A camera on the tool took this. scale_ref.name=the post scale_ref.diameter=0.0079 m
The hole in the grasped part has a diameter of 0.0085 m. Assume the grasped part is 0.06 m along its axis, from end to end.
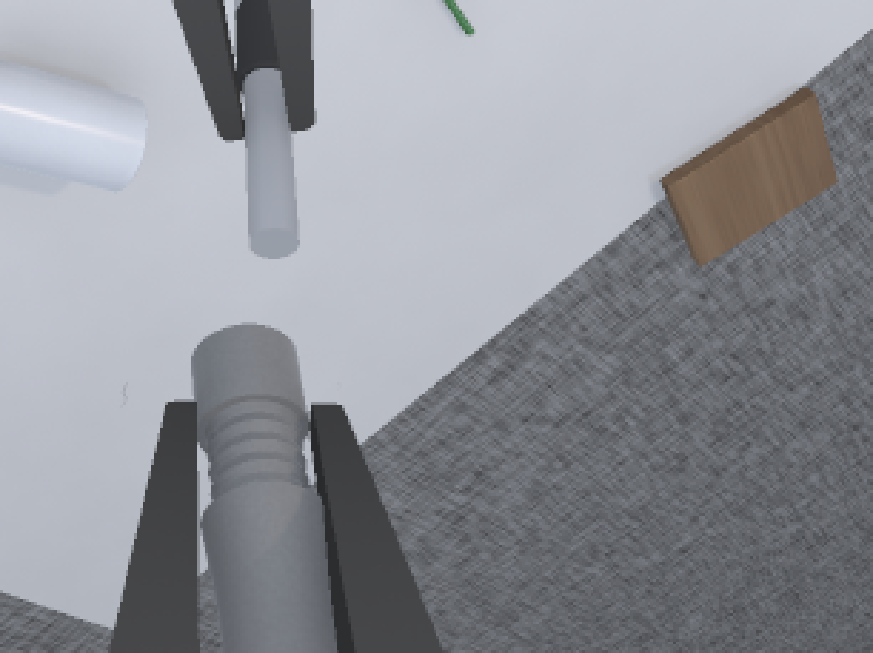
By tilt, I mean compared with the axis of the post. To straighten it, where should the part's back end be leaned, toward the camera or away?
It should be leaned away from the camera.
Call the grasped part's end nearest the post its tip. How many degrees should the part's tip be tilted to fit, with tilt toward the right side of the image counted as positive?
4°
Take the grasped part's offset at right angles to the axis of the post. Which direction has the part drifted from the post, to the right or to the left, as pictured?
It has drifted to the left.
